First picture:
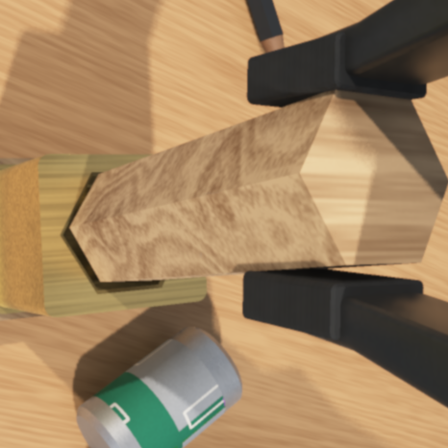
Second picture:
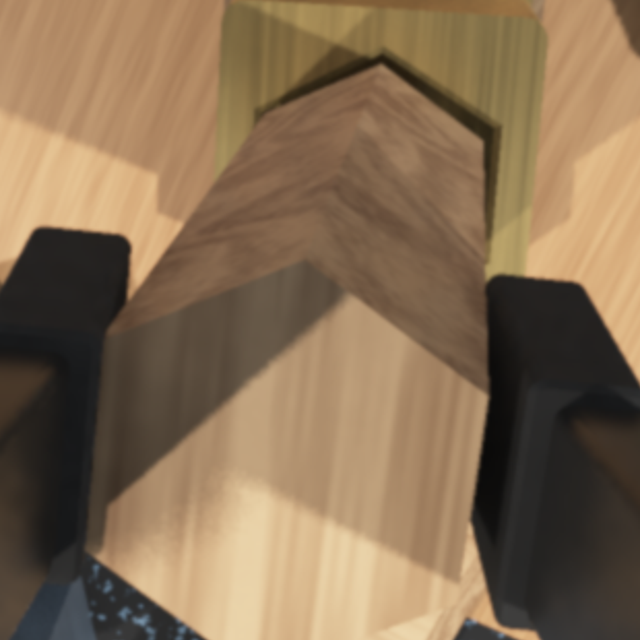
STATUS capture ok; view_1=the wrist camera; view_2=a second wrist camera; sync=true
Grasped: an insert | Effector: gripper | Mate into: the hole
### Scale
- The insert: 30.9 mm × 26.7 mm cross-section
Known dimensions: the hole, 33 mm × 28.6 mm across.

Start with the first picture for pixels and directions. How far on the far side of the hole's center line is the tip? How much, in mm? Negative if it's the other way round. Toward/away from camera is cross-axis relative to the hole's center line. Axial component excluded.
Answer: 0.0

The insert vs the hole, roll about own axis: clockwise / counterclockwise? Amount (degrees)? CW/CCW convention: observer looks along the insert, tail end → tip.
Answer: Clockwise, 3 degrees

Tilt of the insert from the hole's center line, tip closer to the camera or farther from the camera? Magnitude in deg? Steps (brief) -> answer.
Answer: Tip at [128, 227]
50 mm back along its center line: [231, 207]
If it were straight, that would be at [228, 220]
The difference has a component of 4.7 px farther from the camera
At about 4.3 px/mm, that's 4.7 / 4.3 = 1.1 mm
Its tail end leans asin(1.1 / 50) = 1° that way, so its tip points closer to the camera
Final answer: Closer, 1 degree
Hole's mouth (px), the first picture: [127, 231]
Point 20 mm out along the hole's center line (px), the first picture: [161, 229]
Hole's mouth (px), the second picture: [373, 186]
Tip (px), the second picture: [365, 188]
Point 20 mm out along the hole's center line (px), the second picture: [371, 228]
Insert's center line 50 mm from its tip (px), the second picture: [331, 299]
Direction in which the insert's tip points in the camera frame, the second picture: [0.11, -0.23, 0.97]
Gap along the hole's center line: 1.0 mm
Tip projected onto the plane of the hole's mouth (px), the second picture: [365, 186]
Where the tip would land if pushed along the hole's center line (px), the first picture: [126, 227]
